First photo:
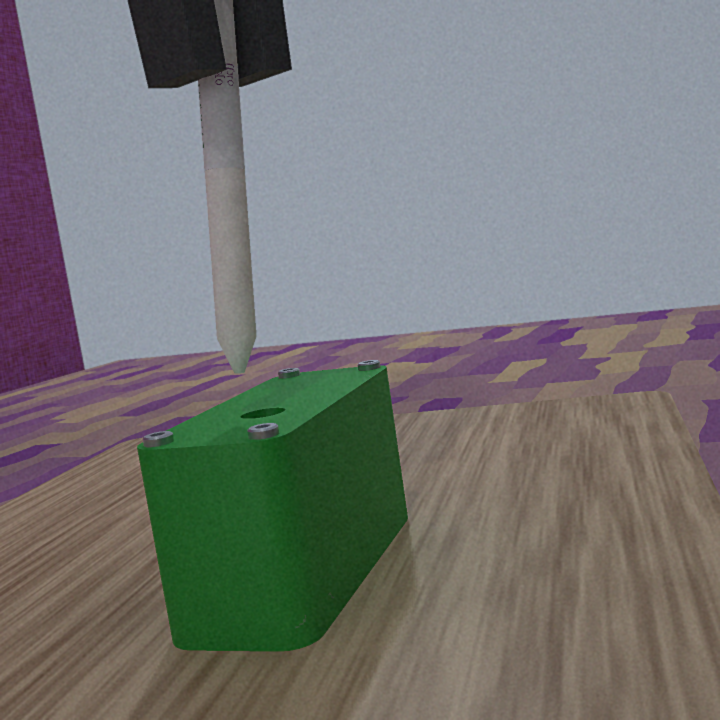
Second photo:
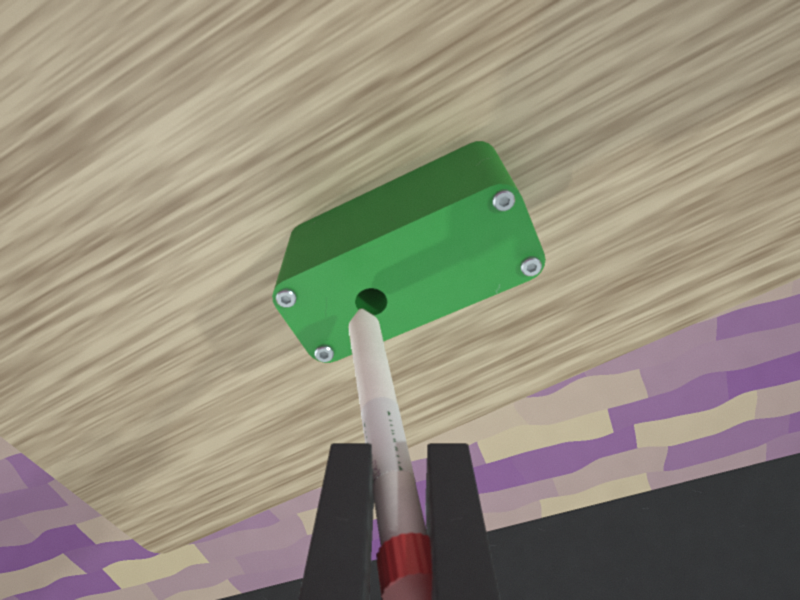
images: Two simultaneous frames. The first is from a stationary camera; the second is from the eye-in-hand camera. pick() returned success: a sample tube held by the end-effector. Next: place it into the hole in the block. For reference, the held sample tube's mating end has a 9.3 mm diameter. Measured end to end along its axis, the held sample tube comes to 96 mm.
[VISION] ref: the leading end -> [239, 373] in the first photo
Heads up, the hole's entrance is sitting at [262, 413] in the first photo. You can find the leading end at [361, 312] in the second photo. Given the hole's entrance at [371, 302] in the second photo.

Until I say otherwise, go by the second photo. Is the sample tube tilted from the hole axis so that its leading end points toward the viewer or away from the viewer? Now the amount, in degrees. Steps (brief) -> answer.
If it were straight, the sample tube would be seen about 32° from end-on
It's seen about 32° from end-on
Its rear end leans 32 - 32 = 0°
Answer: 0°
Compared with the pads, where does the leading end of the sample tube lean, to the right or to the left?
Left
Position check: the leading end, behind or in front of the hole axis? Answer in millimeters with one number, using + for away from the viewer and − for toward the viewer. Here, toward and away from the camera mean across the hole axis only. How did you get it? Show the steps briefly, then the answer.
The second photo: leading end at [361, 312], hole at [371, 302]
The first photo: leading end at [239, 373], hole at [262, 413]
Let g be the gap along the axis, d the offset away from the second photo's camera, and s the offset to the right in the second photo
s ≈ -3.1 mm
In the second photo it looks 3.3 mm out along the axis: 0.52 g + 0.85 d + 0.01 s = 3.3
In the first photo it looks 10.2 mm out along the axis: 0.98 g - 0.15 d + 0.1 s = 10.2
Solving: g = 10.4 mm, d = -2.4 mm
Answer: -2.4
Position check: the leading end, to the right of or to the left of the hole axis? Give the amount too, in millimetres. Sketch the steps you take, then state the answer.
Leading end at [361, 312], hole at [371, 302]
Gap along the axis ≈ 10.3 mm
Pushed straight in, it lands at [362, 295]
Its miss has a component of 9.4 px to the left
Scale that way ≈ 3.02 px/mm
Offset = 9.4 / 3.02 = 3.1 mm
Answer: 3.1 mm left
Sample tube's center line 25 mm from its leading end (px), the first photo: [231, 266]
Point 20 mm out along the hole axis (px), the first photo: [249, 330]
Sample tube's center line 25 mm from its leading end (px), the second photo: [370, 358]
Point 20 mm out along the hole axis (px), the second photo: [370, 336]
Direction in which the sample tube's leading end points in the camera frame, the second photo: [-0.15, -0.50, 0.85]
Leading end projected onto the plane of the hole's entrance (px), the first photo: [246, 415]
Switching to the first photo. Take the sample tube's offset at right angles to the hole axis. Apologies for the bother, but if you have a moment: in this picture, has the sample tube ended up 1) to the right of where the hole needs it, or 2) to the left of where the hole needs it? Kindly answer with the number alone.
2
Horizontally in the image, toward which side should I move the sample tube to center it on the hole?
The right.
